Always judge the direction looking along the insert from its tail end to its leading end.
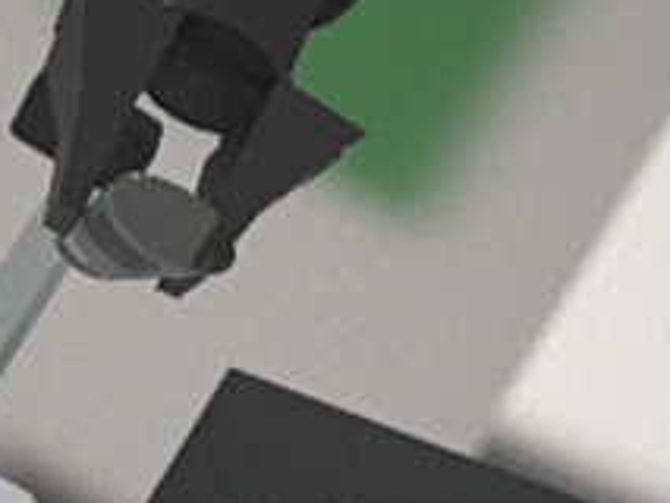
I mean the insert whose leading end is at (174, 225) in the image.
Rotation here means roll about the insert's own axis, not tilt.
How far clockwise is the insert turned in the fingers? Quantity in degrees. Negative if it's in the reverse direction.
-4
